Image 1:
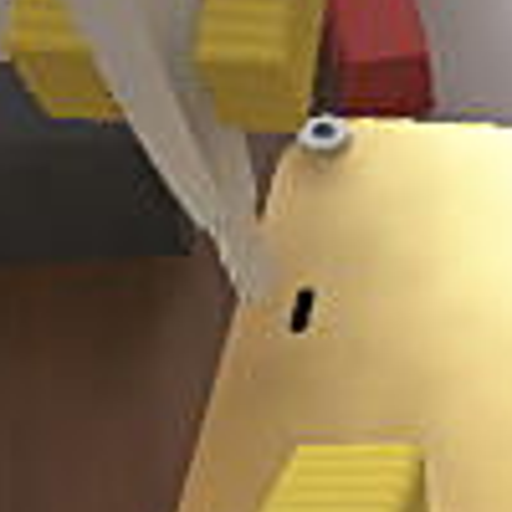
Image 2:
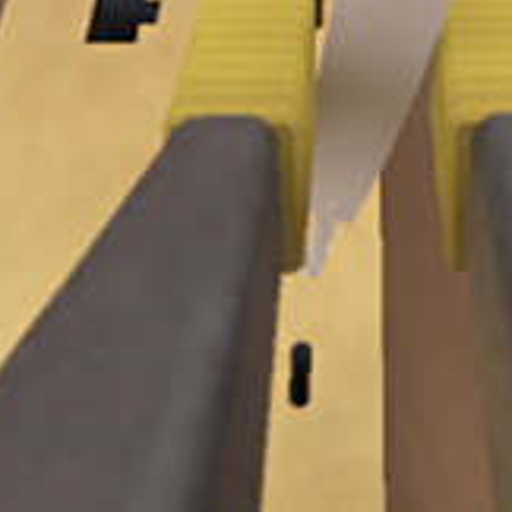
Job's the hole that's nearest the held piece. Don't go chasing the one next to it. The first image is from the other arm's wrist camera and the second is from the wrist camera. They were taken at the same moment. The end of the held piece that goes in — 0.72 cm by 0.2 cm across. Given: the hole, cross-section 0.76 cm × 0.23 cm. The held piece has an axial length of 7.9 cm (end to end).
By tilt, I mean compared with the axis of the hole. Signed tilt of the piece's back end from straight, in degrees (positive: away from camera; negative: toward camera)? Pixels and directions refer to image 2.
-6°

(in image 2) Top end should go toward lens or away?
away

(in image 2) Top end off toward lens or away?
toward

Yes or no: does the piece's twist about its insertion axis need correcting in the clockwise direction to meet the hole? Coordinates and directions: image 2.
No

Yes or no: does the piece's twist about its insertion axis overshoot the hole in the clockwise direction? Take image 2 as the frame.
Yes

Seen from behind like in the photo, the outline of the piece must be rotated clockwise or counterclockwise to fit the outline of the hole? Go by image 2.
counterclockwise

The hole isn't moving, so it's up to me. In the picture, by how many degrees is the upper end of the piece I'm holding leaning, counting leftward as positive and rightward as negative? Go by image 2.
-10°

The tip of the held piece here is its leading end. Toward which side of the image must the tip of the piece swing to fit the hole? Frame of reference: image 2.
Right

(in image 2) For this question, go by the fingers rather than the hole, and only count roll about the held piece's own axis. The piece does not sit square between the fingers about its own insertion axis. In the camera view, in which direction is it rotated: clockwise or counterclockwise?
Clockwise

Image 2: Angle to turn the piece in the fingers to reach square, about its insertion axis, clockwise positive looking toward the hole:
-13°

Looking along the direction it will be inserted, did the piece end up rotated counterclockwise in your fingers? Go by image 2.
No

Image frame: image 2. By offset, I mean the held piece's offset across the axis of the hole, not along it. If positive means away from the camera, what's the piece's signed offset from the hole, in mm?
+6.5 mm

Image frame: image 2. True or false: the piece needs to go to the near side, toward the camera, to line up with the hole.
True

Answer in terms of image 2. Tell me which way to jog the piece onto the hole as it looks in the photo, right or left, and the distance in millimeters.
Left, 2.5 millimeters

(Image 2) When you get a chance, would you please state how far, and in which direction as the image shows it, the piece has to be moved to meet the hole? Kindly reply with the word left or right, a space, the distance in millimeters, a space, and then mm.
left 2.5 mm
